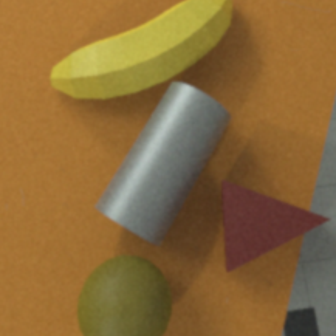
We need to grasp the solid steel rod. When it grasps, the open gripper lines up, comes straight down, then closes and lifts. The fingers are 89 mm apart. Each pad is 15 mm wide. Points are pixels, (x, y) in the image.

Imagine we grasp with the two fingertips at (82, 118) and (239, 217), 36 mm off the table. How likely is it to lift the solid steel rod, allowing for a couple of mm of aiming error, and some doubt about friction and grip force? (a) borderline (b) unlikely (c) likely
b
